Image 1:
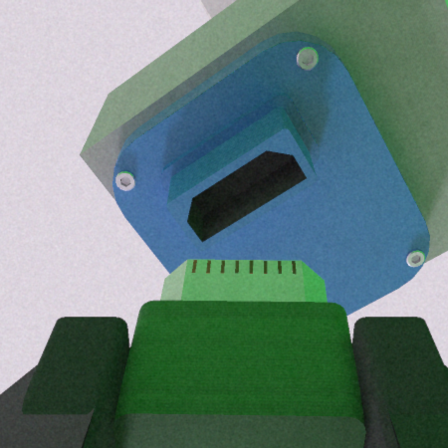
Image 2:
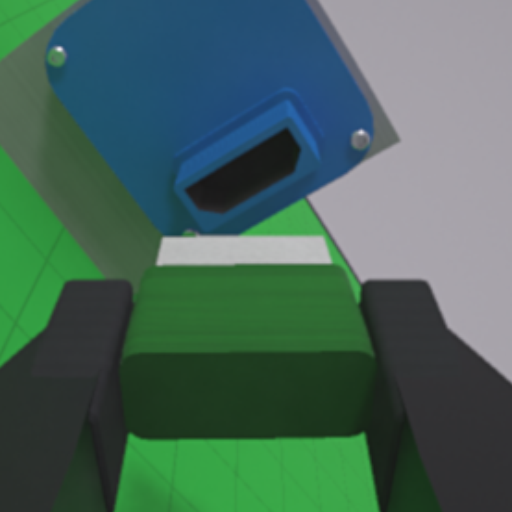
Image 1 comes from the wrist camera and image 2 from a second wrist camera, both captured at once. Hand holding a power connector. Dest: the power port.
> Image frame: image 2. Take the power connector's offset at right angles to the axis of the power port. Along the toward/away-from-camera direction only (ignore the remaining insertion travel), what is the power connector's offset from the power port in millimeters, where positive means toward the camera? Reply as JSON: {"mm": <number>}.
{"mm": -0.7}

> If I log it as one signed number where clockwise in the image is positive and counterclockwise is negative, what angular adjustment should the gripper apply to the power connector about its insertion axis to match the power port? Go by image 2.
-33°

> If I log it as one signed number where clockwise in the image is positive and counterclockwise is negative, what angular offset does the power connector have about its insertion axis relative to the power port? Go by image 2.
33°

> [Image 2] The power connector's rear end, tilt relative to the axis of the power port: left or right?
right

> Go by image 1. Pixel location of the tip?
(244, 283)

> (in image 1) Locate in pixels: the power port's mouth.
(241, 193)

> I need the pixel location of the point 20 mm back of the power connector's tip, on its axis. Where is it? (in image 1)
(241, 368)

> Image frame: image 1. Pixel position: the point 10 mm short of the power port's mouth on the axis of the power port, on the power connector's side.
(242, 215)

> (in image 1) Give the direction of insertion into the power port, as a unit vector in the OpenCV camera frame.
[-0.02, -0.60, 0.80]

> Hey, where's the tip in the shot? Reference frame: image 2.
(243, 261)

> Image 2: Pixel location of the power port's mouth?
(246, 176)

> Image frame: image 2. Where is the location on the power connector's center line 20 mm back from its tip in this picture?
(245, 328)

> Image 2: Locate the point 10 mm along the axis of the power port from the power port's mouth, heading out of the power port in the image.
(245, 194)

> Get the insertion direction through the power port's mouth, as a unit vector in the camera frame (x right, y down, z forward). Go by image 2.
[0.02, -0.54, 0.84]

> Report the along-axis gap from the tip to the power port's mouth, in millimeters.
35.9

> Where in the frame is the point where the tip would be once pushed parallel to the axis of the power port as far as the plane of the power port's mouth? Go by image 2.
(248, 179)

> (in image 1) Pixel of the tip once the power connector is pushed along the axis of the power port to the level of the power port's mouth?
(238, 189)

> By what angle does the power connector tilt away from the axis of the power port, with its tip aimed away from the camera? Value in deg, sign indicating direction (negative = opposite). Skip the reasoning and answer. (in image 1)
-2

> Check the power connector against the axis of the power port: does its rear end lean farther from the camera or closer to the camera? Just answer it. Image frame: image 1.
farther
